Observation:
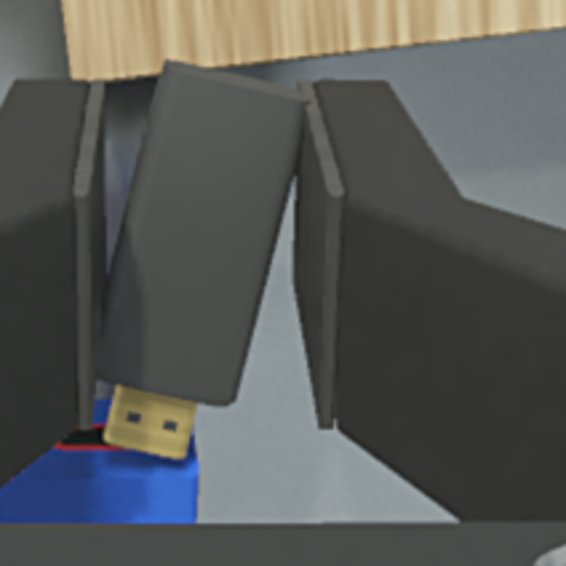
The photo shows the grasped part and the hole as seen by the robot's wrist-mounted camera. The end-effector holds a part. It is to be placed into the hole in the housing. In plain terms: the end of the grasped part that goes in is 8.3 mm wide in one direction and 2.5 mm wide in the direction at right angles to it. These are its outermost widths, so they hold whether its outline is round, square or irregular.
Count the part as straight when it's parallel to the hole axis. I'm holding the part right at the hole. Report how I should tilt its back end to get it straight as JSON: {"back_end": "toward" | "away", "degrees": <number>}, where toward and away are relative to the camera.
{"back_end": "toward", "degrees": 9}
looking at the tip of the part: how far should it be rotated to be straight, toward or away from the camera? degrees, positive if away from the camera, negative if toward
+9°
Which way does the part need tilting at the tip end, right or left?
Right
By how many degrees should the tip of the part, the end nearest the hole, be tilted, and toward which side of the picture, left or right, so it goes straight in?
11° to the right
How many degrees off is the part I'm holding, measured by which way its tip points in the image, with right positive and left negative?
-11°
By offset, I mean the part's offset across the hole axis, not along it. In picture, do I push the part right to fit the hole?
No
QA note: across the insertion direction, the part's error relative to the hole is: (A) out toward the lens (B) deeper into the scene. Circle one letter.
A
